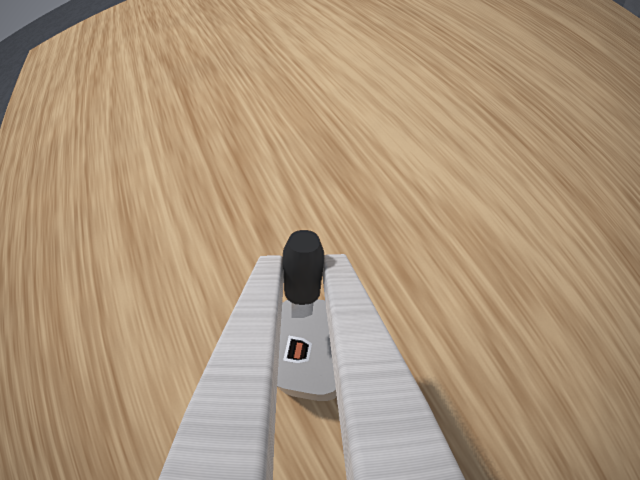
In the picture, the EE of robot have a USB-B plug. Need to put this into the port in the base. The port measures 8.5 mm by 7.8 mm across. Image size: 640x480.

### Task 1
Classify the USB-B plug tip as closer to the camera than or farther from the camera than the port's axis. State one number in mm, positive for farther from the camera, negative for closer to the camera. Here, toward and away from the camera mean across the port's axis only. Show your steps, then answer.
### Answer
Leading end at (301, 308), port at (298, 350)
Gap along the axis ≈ 21.2 mm
Pushed straight in, it lands at (306, 326)
Its miss has a component of 19.6 px farther from the camera
Scale that way ≈ 2.36 px/mm
Offset = 19.6 / 2.36 = 8.3 mm
So: 8.3

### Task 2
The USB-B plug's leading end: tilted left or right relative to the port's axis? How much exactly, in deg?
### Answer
Left, 8°

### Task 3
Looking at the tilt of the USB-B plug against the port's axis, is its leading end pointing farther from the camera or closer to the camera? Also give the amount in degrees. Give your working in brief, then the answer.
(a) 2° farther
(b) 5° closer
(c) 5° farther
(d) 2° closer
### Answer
Leading end at (301, 308)
30 mm back along its center line: (303, 259)
If it were straight, that would be at (291, 270)
The difference has a component of 7.4 px farther from the camera
At about 3.13 px/mm, that's 7.4 / 3.13 = 2.4 mm
Its tail end leans asin(2.4 / 30) = 5° that way, so its leading end points closer to the camera
So: b

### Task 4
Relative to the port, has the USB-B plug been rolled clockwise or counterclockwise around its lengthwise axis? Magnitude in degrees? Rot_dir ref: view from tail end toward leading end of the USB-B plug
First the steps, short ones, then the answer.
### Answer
Across its leading end, its midline runs from (291, 308) to (312, 307)
Matched to the port, that would run from (291, 306) to (311, 310)
So it's rolled about 14° counterclockwise
So: Counterclockwise, 14°
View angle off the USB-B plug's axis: 28°
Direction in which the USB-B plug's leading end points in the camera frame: [-0.06, 0.62, 0.78]
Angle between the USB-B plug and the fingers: 61°
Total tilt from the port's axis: 10°
